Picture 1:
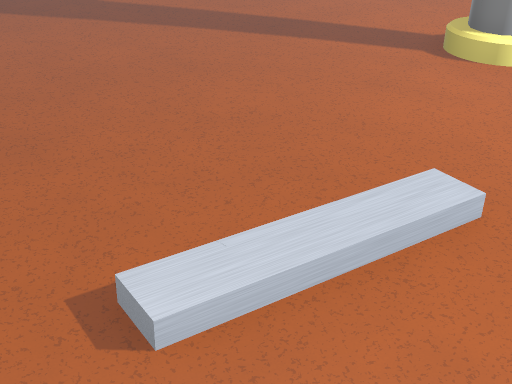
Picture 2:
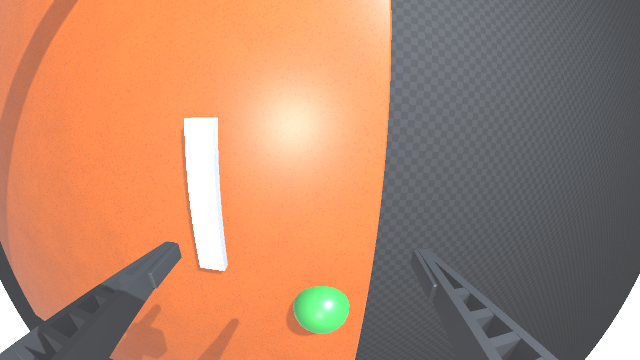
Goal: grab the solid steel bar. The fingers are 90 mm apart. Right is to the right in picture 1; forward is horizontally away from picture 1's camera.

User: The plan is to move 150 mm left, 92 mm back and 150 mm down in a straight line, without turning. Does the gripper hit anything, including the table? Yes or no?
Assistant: Yes
